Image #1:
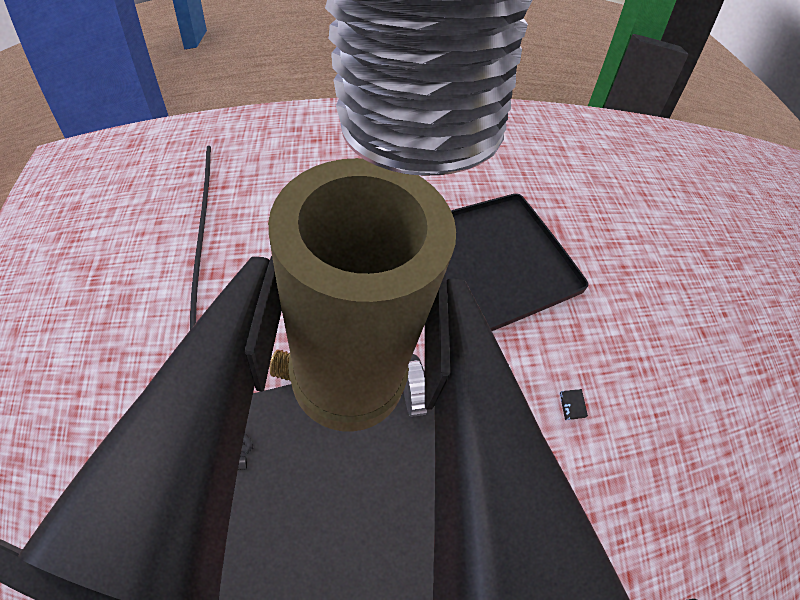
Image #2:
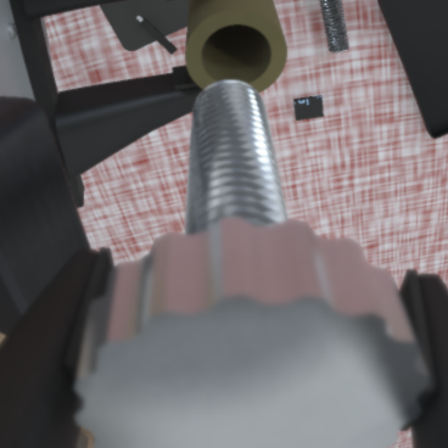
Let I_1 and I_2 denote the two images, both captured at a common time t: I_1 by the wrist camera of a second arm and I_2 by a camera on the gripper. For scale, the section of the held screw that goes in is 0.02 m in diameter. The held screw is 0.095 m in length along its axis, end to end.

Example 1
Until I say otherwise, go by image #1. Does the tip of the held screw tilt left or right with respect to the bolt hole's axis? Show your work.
Tip at (422, 125)
10 mm back along its center line: (426, 51)
If it were straight, that would be at (438, 52)
The difference has a component of 12.0 px left
At about 9.6 px/mm, that's 12.0 / 9.6 = 1.2 mm
Its back end leans asin(1.2 / 10) = 7° that way, so its tip points right
So: Right

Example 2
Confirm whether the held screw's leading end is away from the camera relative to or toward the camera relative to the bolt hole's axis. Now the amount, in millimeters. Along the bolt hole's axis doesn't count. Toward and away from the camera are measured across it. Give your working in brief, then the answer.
Image #1: tip at (422, 125), bolt hole at (363, 220)
Image #2: tip at (228, 111), bolt hole at (236, 55)
Let g be the gap along the axis, d the offset away from image #1's camera, and s the offset to the right in image #1
s ≈ 5.9 mm
In image #1 it looks 12.2 mm out along the axis: 0.66 g + 0.75 d - 0.05 s = 12.2
In image #2 it looks -3.7 mm across the axis (right is positive): 0.99 d - 0.12 s = -3.7
Solving: g = 22.4 mm, d = -3.0 mm
So: 3.0 mm toward
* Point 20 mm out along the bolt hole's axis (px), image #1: (375, 118)
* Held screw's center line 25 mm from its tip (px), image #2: (231, 156)
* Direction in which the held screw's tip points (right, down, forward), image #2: [-0.14, -0.69, 0.71]
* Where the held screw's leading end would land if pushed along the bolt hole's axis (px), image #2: (226, 73)
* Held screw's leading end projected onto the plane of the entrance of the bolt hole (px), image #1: (397, 240)
